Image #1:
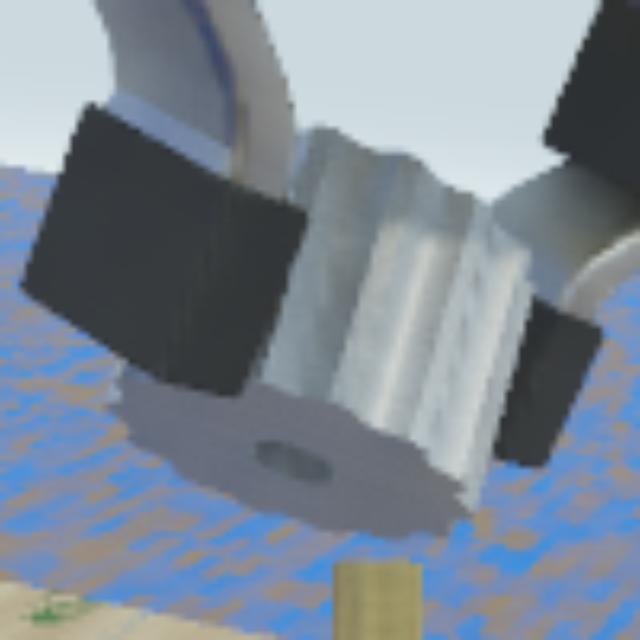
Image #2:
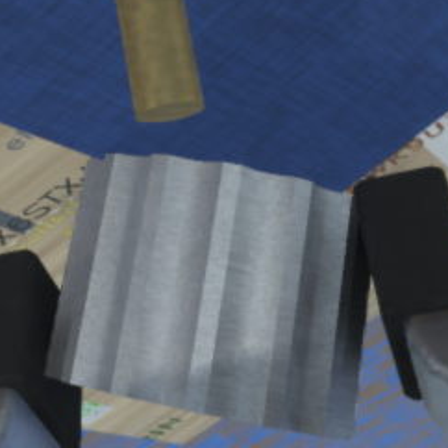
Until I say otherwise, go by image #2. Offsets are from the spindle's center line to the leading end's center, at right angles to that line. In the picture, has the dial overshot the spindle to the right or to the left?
It has overshot to the right.
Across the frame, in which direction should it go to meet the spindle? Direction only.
left
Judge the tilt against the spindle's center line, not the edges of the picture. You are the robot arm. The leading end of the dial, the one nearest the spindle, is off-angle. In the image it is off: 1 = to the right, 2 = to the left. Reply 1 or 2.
1
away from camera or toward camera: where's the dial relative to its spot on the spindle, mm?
away from camera, 5.8 mm
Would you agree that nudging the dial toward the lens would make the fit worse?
No
